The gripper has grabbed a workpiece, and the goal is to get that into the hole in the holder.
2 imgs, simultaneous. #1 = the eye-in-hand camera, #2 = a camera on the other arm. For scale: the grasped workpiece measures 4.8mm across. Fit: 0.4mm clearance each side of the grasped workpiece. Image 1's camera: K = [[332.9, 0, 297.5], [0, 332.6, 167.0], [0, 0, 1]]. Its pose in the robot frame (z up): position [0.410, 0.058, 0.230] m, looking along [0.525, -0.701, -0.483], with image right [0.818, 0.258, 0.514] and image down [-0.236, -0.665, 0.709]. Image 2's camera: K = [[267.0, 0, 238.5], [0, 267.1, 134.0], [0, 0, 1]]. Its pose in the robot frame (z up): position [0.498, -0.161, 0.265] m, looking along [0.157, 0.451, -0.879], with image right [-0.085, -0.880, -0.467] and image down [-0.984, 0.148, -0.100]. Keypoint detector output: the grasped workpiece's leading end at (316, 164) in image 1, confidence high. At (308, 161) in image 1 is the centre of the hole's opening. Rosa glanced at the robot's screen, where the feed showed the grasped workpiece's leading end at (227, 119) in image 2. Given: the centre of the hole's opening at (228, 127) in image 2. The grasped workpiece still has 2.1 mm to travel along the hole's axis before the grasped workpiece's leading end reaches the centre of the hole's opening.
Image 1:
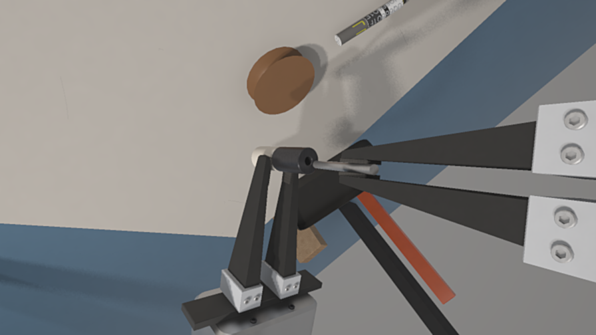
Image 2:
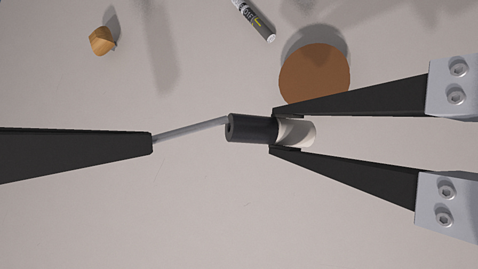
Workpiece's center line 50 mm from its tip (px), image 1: (354, 167)
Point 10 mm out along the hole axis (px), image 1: (319, 161)
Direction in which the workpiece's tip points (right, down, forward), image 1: [-0.32, -0.04, 0.94]
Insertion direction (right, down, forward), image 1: [-0.63, -0.06, 0.77]
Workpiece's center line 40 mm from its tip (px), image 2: (158, 138)
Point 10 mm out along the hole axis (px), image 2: (212, 126)
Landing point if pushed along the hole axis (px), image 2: (230, 119)
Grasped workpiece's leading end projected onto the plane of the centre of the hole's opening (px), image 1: (314, 164)
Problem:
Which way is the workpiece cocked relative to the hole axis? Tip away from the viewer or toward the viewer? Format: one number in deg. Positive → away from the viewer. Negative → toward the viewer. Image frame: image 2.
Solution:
-1
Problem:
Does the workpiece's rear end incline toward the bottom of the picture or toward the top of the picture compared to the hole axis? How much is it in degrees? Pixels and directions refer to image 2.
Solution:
Down, 20 deg
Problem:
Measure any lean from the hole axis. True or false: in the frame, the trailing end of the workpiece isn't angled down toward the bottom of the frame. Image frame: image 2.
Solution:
False
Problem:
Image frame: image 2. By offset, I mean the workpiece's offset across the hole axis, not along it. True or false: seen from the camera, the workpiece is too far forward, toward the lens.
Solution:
True
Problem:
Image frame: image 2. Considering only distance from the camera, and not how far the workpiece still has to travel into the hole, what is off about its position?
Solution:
It is too close to the camera
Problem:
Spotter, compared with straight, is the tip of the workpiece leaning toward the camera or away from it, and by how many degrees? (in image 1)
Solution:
Away from the camera, 20°
